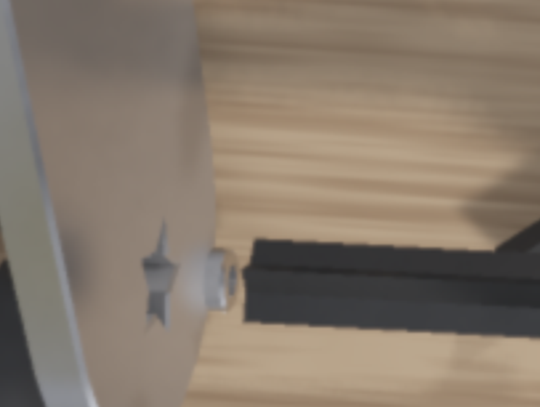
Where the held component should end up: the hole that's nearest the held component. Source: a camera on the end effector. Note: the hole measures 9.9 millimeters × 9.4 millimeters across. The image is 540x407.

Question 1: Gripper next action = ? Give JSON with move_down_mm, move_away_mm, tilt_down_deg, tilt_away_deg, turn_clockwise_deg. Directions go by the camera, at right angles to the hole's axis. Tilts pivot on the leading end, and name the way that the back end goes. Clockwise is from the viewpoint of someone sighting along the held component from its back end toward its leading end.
{"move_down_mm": 0.2, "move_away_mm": -0.3, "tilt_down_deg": 0, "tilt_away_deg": 0, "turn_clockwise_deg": 0}
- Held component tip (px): (251, 284)
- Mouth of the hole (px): (160, 281)
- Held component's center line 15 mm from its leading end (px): (419, 293)
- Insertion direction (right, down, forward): [-1.00, -0.06, 0.03]
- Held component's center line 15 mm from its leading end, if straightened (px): (419, 295)
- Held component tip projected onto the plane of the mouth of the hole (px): (161, 279)
